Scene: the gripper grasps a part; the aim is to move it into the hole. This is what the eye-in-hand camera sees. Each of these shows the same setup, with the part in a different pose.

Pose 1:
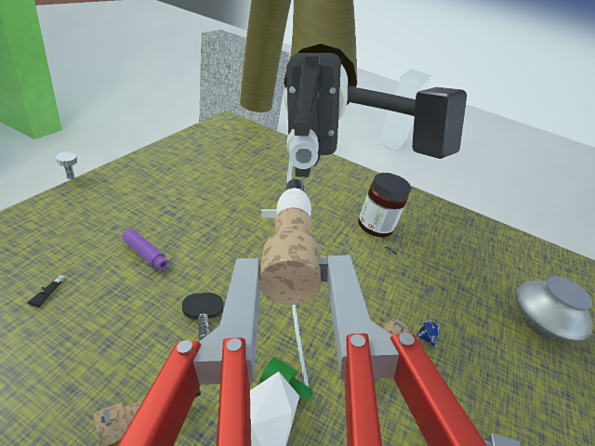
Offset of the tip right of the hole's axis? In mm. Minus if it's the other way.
-6
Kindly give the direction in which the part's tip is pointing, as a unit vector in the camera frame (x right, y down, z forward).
[0.02, -0.60, 0.80]
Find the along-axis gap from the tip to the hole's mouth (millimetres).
32

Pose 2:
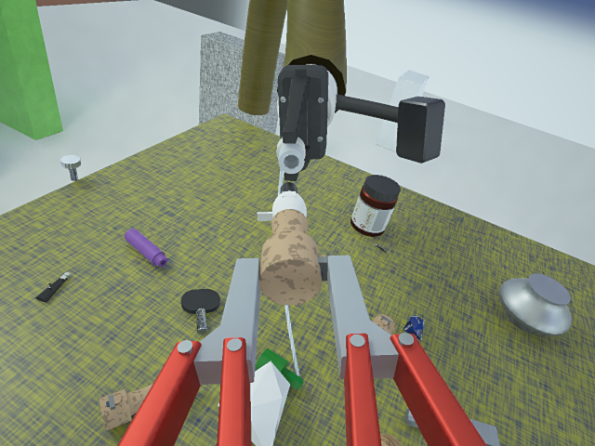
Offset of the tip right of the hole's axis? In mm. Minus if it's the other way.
-2
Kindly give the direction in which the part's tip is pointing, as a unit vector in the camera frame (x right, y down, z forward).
[-0.03, -0.57, 0.82]
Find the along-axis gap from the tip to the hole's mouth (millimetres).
51

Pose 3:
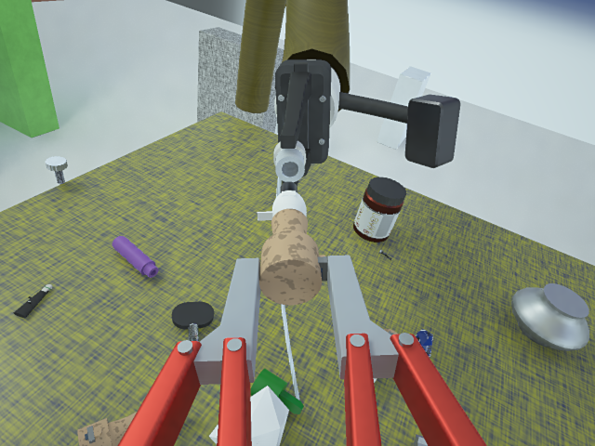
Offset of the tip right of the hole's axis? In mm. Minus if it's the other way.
-1
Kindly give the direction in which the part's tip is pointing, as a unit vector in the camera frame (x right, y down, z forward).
[-0.03, -0.58, 0.82]
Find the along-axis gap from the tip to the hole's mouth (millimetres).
21

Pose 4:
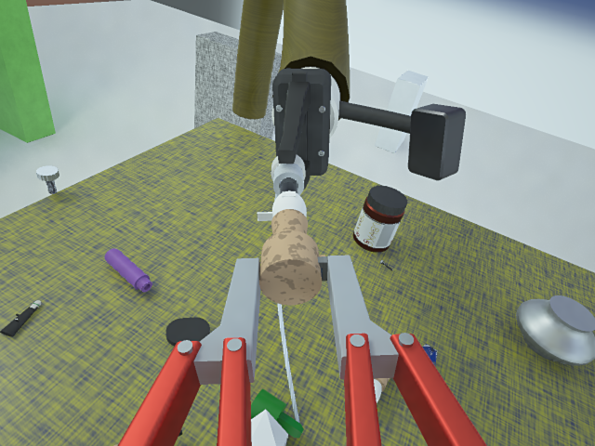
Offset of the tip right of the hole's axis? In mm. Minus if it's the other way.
0
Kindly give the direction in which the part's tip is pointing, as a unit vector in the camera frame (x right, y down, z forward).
[-0.03, -0.57, 0.82]
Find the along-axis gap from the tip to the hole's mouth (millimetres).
4

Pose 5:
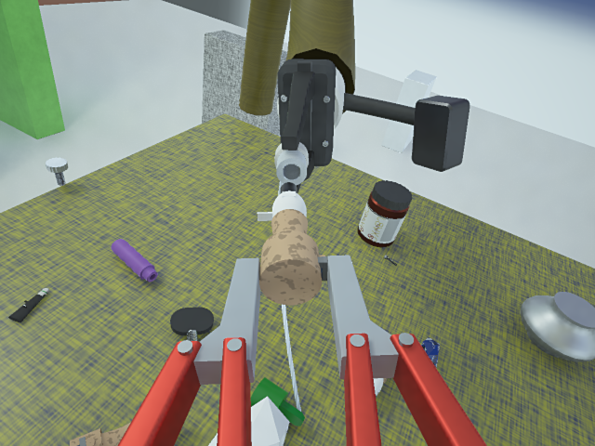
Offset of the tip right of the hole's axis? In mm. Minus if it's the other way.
-2
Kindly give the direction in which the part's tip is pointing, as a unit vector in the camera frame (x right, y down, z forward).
[-0.03, -0.57, 0.82]
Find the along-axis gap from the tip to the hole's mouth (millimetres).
11

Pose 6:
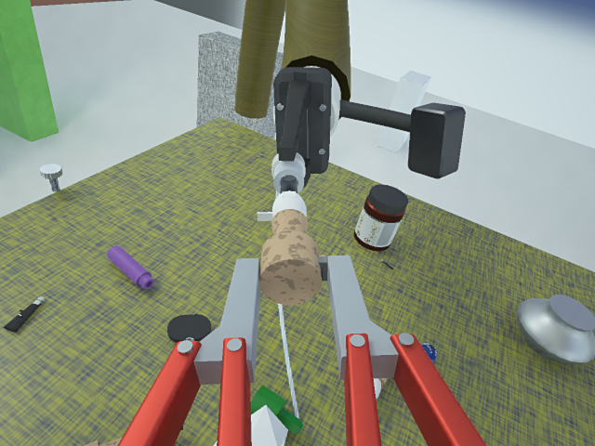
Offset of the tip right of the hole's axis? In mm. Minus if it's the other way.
0
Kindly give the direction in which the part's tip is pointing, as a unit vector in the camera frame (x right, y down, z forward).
[-0.03, -0.57, 0.82]
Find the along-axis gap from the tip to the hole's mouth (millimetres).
7

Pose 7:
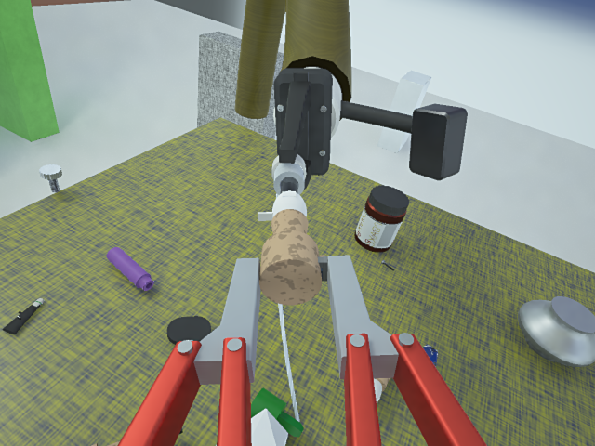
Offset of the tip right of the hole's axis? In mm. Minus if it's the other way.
0
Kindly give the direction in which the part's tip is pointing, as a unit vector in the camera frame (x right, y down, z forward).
[-0.03, -0.57, 0.82]
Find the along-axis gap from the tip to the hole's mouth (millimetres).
5

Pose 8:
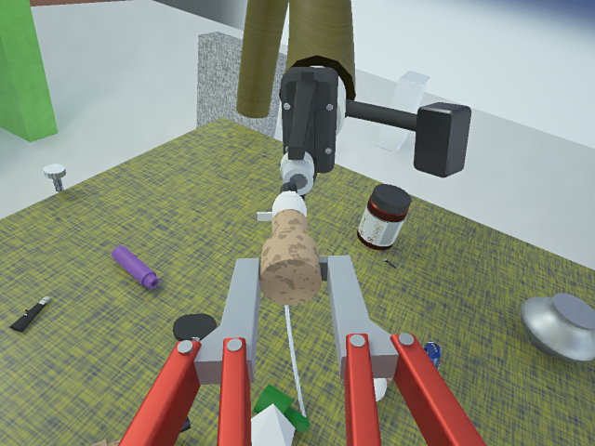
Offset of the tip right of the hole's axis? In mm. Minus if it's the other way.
-5
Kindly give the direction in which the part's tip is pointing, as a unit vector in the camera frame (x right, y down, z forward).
[-0.03, -0.57, 0.82]
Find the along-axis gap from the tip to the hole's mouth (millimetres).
8
